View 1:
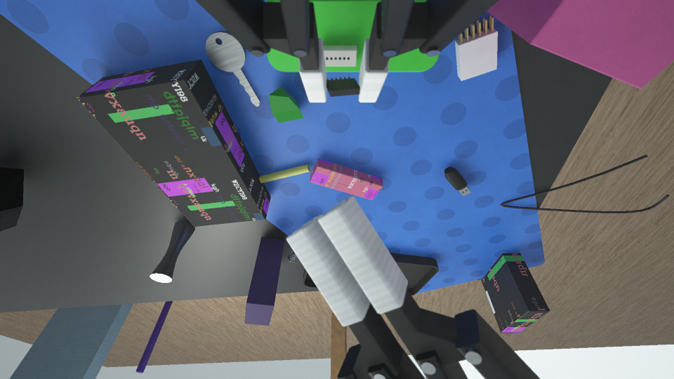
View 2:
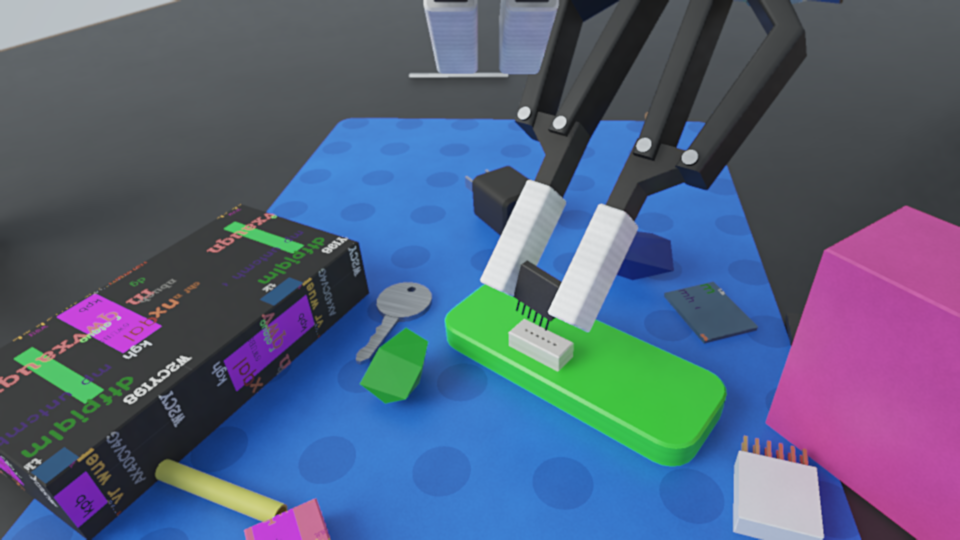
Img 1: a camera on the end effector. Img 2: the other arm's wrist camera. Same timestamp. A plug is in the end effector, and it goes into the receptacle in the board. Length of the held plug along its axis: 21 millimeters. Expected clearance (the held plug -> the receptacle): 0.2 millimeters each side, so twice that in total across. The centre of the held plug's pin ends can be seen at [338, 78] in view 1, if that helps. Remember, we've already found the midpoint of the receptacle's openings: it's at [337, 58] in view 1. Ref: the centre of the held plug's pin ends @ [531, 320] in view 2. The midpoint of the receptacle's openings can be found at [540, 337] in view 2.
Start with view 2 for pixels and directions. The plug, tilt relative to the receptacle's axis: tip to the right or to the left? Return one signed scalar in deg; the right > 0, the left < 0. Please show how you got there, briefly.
Tip at [531, 320]
20 mm back along its center line: [542, 276]
If it were straight, that would be at [530, 274]
The difference has a component of 12.0 px to the right
At about 3.06 px/mm, that's 12.0 / 3.06 = 3.9 mm
Its rear end leans asin(3.9 / 20) = 11° that way, so its tip points to the left
So: -11
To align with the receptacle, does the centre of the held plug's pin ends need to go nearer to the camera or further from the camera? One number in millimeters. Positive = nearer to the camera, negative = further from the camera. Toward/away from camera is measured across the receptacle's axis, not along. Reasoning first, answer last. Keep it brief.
View 2: tip at [531, 320], receptacle at [540, 337]
View 1: tip at [338, 78], receptacle at [337, 58]
Let g be the gap along the axis, d the offset away from view 2's camera, and s the offset to the right in view 2
s ≈ -3.4 mm
In view 2 it looks 5.8 mm out along the axis: 0.73 g + 0.68 d + 0.01 s = 5.8
In view 1 it looks 10.3 mm out along the axis: 0.36 g - 0.75 d - 0.55 s = 10.3
Solving: g = 12.8 mm, d = -5.1 mm
So: -5.1
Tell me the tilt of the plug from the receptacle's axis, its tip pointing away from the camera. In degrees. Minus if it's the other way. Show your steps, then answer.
Tip at [531, 320]
20 mm back along its center line: [542, 276]
If it were straight, that would be at [530, 274]
The difference has a component of 1.5 px nearer to the camera
At about 1.84 px/mm, that's 1.5 / 1.84 = 0.8 mm
Its rear end leans asin(0.8 / 20) = 2° that way, so its tip points further from the camera
So: 2
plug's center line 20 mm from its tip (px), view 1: [345, 91]
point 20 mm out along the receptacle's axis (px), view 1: [337, 73]
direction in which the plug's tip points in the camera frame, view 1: [-0.18, -0.65, 0.73]
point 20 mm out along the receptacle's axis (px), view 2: [541, 294]
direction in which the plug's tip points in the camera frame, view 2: [-0.14, 0.76, 0.63]
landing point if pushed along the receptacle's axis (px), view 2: [531, 346]
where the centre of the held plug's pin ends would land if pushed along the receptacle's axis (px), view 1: [338, 69]
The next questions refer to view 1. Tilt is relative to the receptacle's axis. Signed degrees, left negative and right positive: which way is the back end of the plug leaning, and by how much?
+11°
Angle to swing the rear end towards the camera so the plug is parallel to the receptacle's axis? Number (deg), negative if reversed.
-5
